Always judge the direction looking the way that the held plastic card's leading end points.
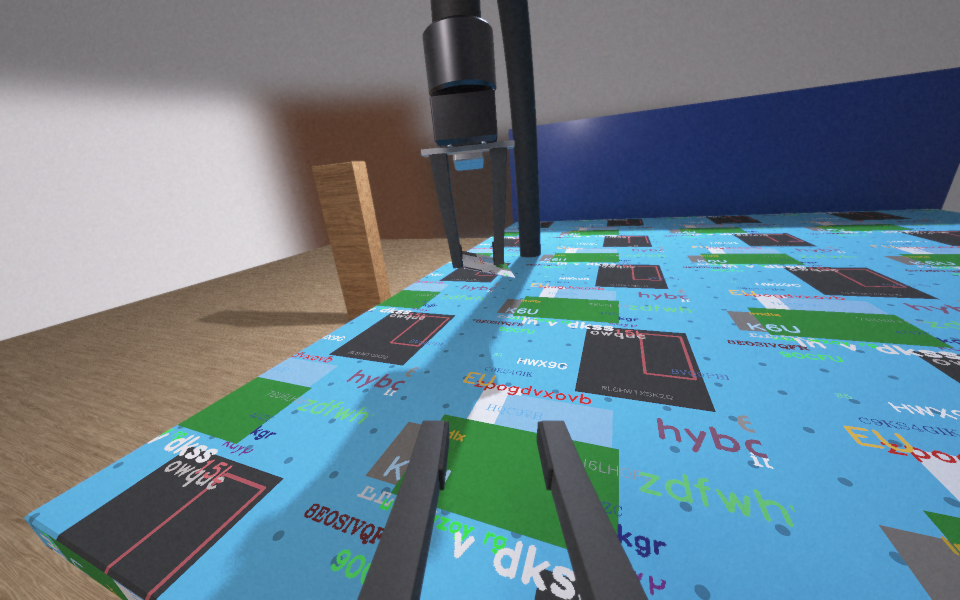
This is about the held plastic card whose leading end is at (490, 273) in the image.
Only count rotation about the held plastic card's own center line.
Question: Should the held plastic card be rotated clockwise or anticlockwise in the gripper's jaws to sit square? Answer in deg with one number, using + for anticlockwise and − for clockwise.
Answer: -18
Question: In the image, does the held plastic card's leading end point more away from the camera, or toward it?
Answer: Toward
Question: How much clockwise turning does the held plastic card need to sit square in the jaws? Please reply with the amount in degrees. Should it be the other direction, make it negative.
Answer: 18
